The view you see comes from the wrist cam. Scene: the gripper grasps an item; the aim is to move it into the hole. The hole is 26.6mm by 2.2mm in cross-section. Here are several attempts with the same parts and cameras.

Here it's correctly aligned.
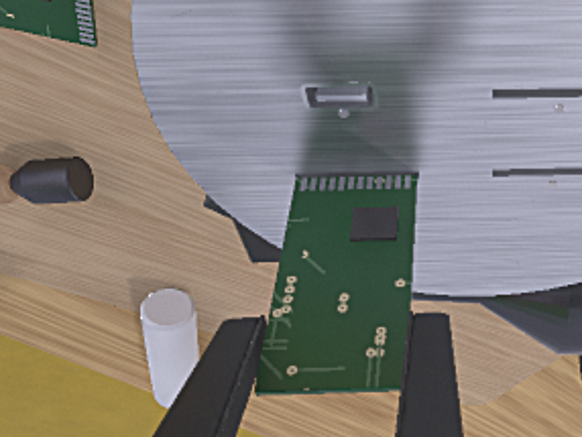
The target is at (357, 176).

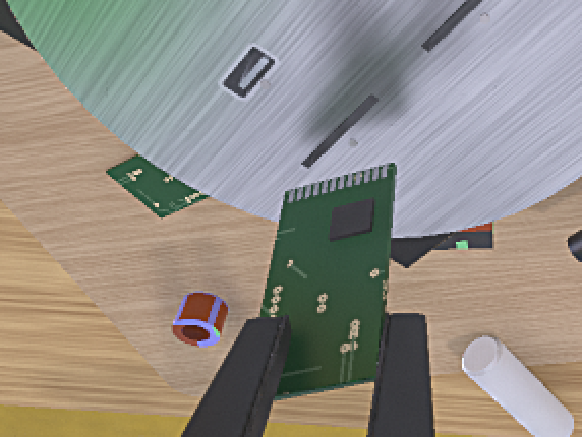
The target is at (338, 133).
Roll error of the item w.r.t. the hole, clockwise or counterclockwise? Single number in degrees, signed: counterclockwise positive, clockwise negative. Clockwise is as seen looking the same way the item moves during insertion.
-27

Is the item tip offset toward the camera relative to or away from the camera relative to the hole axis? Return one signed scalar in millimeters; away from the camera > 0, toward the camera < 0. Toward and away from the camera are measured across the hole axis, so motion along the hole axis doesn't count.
4.8

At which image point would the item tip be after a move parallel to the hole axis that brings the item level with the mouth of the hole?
(346, 152)

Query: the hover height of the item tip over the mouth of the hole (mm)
9.0 mm

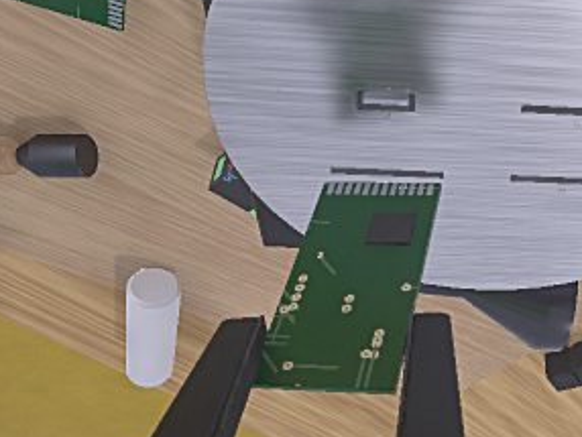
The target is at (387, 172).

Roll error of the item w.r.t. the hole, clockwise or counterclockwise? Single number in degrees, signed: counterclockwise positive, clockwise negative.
11

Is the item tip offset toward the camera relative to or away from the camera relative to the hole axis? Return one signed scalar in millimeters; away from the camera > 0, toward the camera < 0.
-8.6

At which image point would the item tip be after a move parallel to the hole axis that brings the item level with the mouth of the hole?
(386, 146)

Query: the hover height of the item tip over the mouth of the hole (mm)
11.7 mm

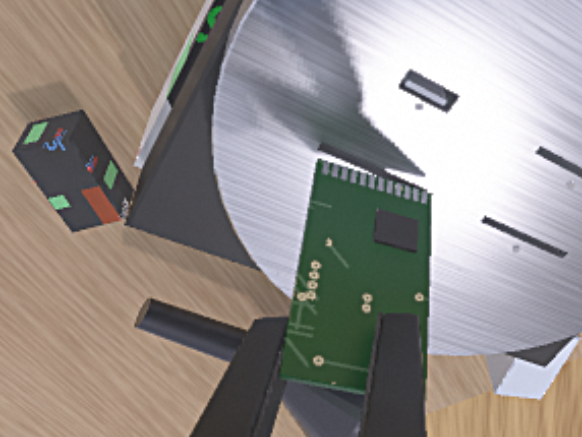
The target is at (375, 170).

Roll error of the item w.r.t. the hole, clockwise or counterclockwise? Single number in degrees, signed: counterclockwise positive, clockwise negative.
10

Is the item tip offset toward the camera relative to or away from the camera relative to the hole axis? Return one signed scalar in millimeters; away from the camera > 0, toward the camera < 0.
-0.1

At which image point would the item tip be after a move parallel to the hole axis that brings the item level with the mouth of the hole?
(375, 170)

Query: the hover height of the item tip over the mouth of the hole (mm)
3.0 mm

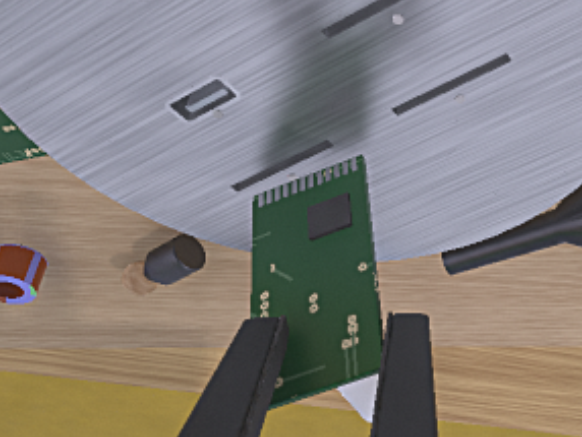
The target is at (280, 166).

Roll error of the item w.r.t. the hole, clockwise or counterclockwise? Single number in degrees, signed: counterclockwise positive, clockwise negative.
-9

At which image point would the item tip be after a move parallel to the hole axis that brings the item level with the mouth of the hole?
(309, 165)

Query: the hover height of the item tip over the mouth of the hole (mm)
3.4 mm

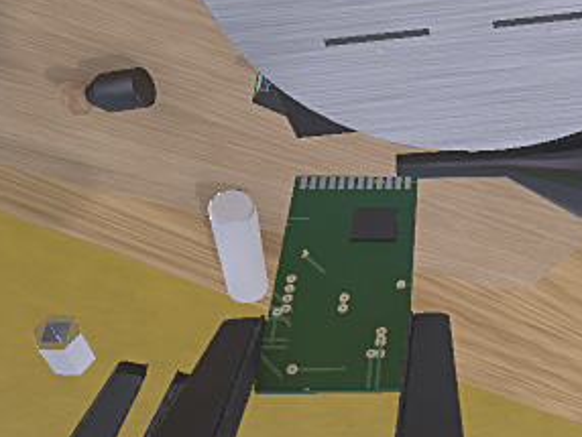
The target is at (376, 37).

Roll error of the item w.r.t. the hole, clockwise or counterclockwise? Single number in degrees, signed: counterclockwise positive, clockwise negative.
-8

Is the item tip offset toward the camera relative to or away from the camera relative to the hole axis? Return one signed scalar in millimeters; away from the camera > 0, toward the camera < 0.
0.6

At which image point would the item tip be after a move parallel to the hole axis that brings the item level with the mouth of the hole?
(368, 38)

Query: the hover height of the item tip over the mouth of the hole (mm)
44.6 mm

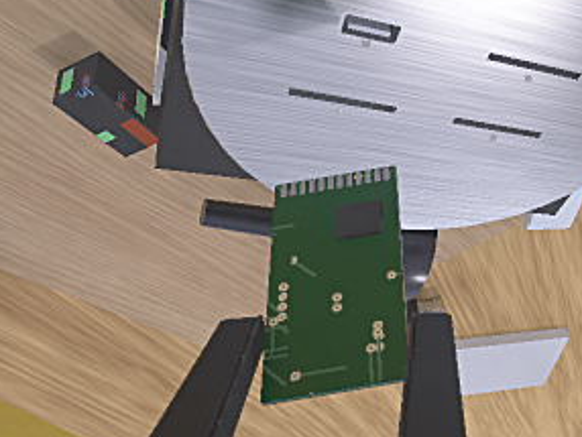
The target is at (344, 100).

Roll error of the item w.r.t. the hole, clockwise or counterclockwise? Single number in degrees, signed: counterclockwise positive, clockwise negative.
30

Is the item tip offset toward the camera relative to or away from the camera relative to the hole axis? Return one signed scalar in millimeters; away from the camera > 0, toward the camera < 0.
-5.0

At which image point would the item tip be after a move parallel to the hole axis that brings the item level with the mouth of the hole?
(326, 86)

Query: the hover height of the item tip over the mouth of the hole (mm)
28.4 mm

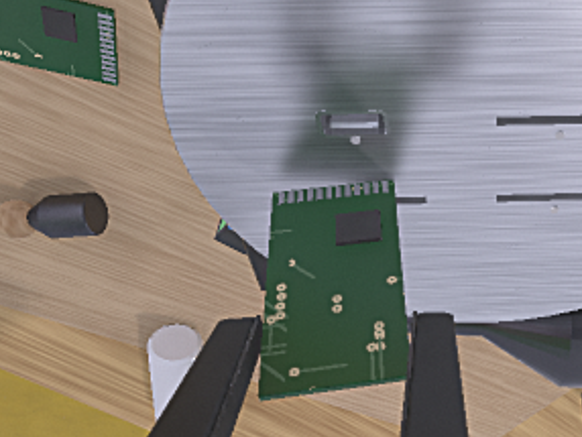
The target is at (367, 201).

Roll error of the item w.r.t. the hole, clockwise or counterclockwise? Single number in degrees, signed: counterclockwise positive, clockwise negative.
0

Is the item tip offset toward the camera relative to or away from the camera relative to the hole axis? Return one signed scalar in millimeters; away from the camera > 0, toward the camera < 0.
-4.4

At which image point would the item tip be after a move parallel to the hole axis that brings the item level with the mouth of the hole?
(335, 182)

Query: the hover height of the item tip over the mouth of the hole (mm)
1.8 mm
